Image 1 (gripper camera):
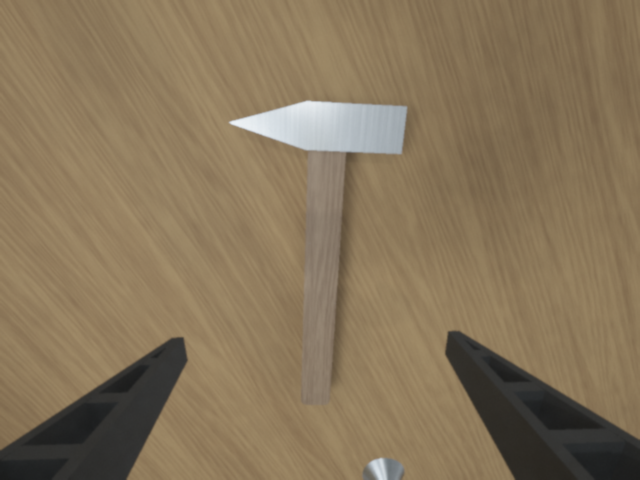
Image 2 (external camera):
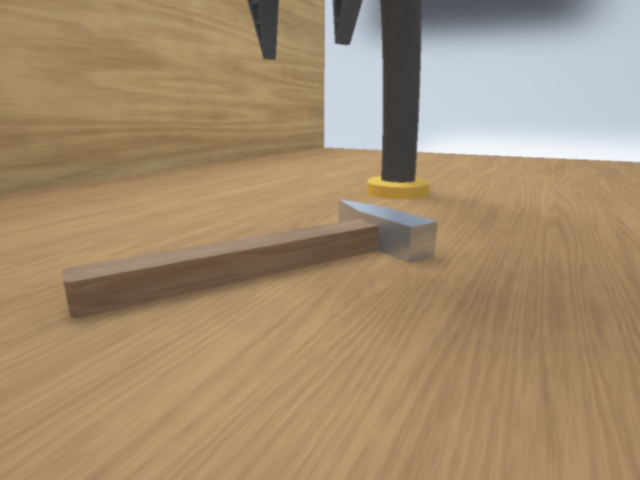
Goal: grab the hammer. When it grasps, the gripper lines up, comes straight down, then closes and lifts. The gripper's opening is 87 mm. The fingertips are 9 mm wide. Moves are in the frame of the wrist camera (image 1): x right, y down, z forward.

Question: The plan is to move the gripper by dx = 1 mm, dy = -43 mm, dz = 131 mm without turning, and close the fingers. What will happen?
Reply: It swings in the fingers, since they grip too far from its center of mass.
